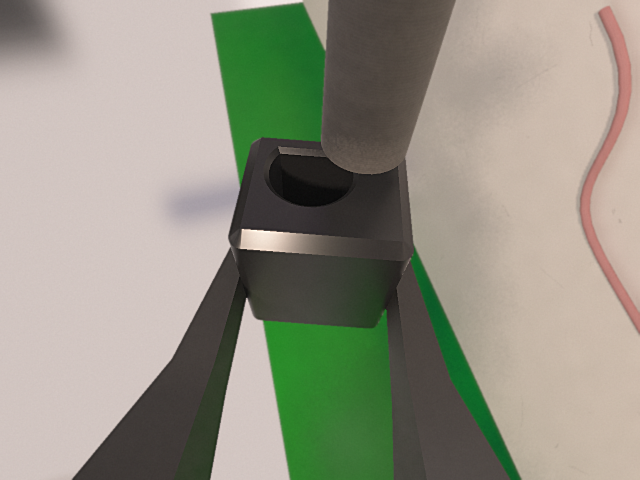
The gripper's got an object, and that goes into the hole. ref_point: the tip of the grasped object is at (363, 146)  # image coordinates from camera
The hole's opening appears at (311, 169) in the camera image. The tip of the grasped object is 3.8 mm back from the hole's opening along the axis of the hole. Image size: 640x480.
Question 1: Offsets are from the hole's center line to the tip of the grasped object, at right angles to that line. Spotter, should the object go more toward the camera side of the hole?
Yes
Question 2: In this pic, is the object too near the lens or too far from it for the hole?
Too far
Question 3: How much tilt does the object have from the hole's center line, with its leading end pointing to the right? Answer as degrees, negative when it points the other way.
0
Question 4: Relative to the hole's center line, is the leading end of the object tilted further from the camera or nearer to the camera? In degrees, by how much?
0°
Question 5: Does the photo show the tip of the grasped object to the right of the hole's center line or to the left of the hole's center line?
Right
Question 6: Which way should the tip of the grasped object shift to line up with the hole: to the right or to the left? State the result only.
Left
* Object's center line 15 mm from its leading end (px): (376, 73)
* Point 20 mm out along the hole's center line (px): (314, 74)
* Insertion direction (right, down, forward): [-0.05, 0.55, 0.84]
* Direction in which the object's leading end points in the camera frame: [-0.05, 0.55, 0.84]
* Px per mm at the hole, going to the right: 5.1
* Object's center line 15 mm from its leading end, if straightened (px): (376, 73)
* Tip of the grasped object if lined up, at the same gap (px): (311, 155)
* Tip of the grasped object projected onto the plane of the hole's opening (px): (360, 160)
